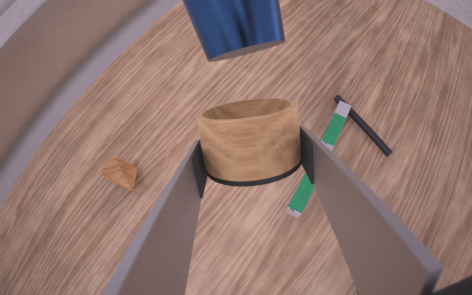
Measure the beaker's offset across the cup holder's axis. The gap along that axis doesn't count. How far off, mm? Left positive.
-4 mm
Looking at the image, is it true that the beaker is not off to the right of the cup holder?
No
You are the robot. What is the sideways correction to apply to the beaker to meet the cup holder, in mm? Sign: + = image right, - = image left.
-4 mm
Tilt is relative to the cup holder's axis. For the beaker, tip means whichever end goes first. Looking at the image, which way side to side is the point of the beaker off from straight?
Right
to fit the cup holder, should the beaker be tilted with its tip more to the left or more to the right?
left
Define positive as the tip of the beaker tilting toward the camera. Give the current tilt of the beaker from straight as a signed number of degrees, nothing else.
4
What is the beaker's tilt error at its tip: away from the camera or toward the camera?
The tip is off by 4° toward the camera.
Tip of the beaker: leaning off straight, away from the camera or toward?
Toward
